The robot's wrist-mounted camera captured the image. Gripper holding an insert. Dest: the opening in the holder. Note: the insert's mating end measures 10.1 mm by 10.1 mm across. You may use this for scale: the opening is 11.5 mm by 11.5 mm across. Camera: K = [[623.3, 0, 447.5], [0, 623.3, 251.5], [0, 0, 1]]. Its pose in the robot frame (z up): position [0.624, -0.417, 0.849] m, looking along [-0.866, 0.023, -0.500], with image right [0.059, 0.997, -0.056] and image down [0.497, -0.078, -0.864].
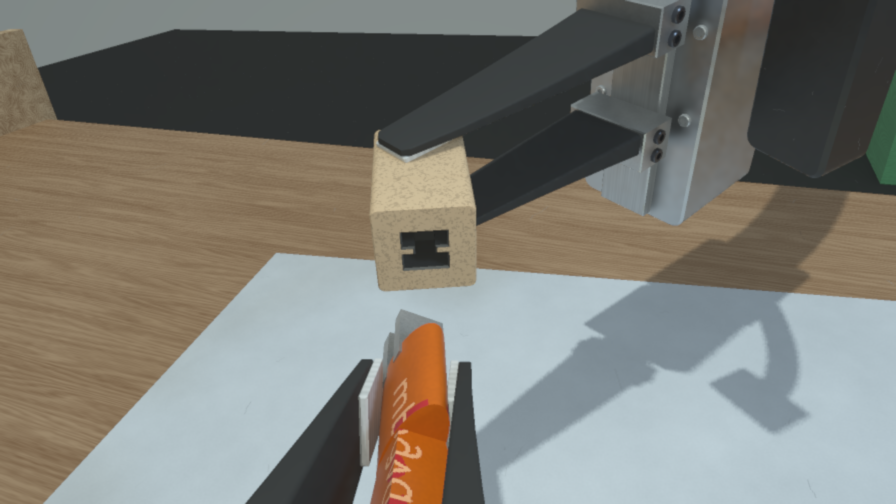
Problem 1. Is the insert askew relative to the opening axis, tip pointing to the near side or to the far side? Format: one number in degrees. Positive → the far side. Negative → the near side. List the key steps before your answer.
If it were straight, the insert would be seen about 44° from end-on
It's seen about 35° from end-on
Its back end leans 44 - 35 = 9° to the near side, so its tip points to the far side
So: 9

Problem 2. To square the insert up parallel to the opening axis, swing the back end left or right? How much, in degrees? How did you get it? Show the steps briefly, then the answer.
Tip at (413, 332)
30 mm back along its center line: (412, 428)
If it were straight, that would be at (416, 445)
The difference has a component of 3.5 px left
At about 5.46 px/mm, that's 3.5 / 5.46 = 0.6 mm
Its back end leans asin(0.6 / 30) = 1° that way, so its tip points right
So: 1° right

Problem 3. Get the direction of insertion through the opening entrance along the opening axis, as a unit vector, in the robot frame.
[-0.99, 0.00, 0.12]

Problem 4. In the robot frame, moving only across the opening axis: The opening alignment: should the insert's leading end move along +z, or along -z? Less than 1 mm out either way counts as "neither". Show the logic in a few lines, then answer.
Move right ≈ 3.8 mm, along [-0.01, 1.00, -0.04]
Move to the far side ≈ -1.8 mm, along [-0.12, -0.04, -0.99]
z: 3.8 × -0.04 + -1.8 × -0.99 = 1.6 mm
So: +z

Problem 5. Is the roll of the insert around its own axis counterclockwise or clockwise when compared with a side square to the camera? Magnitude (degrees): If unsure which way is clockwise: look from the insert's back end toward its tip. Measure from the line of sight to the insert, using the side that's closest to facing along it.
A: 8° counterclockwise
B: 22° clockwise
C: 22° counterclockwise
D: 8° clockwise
B

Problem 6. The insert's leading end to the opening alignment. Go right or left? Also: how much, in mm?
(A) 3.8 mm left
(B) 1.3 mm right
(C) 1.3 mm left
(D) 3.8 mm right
D

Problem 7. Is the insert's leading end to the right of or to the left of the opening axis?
left

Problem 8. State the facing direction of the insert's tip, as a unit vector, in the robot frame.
[-1.00, 0.01, -0.04]

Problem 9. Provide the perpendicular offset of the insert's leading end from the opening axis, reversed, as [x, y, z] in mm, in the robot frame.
[0.2, 3.9, 1.6]

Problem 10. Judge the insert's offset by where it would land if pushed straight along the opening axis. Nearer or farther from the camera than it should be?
farther

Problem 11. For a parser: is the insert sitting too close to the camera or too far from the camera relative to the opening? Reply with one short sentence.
It is too far from the camera.

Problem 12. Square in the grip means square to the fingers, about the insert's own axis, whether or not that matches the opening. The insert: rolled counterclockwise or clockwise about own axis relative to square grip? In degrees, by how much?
24° clockwise

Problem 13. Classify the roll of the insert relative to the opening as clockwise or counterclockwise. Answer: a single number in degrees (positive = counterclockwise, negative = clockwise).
-26

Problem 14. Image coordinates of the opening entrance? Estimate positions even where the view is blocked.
(425, 250)

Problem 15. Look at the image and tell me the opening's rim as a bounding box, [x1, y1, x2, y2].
[401, 231, 447, 269]

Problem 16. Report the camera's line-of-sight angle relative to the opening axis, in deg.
37

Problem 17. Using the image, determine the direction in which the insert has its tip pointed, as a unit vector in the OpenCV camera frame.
[-0.04, -0.47, 0.88]

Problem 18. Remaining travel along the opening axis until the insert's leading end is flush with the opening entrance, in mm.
28.0 mm

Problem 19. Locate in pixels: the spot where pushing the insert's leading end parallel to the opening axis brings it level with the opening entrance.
(410, 256)
